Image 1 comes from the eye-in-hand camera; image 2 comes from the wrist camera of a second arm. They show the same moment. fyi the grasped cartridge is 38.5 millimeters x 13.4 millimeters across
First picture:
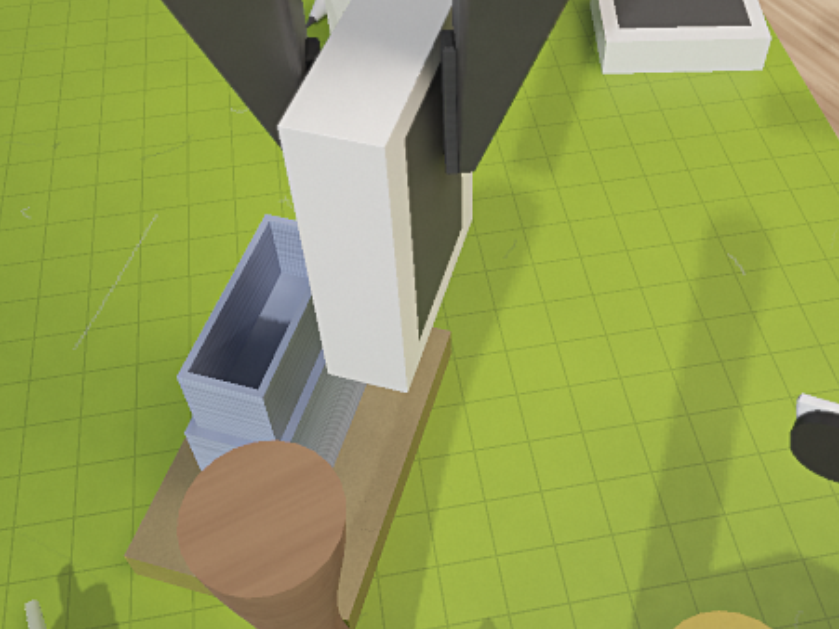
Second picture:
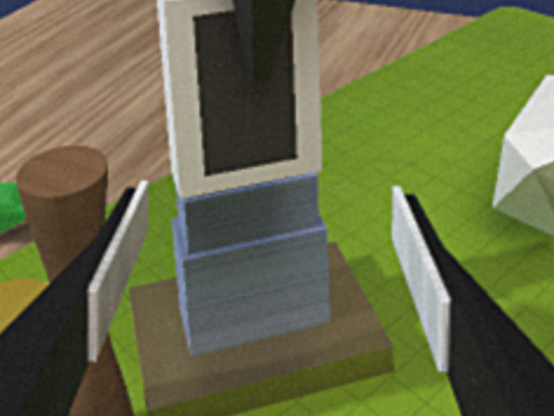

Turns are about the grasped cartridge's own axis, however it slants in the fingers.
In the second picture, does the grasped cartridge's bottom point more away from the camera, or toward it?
Away
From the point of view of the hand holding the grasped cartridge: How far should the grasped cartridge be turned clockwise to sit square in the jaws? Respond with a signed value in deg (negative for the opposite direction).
-21
